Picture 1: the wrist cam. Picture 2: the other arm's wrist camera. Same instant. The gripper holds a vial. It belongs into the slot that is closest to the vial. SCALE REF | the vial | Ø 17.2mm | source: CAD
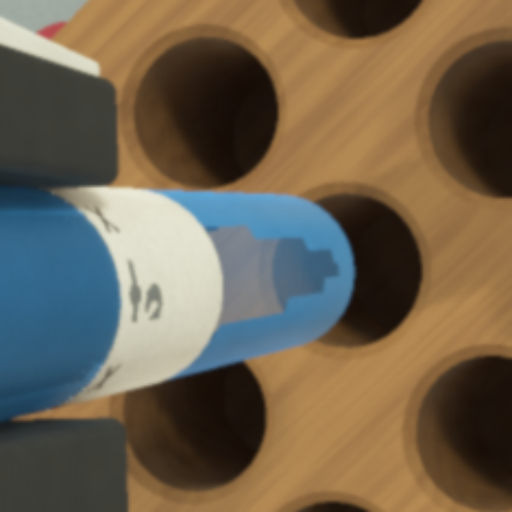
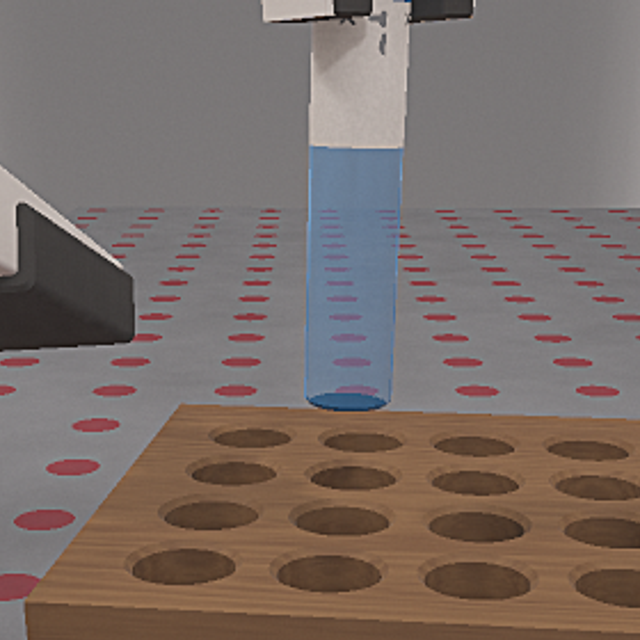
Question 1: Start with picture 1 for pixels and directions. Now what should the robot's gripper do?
Shift the vial 0.9 mm to the right. Then guide it straight in.
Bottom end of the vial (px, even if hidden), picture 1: (281, 271)
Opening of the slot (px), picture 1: (343, 270)
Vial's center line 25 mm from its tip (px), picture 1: (211, 279)
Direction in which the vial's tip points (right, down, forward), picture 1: [0.23, -0.04, 0.97]
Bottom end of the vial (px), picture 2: (347, 402)
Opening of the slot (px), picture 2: (342, 516)
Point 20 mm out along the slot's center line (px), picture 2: (343, 422)
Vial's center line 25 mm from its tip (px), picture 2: (352, 273)
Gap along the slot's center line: 24.4 mm
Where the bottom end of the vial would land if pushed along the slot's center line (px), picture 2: (345, 517)
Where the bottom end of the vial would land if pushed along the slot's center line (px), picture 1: (336, 271)
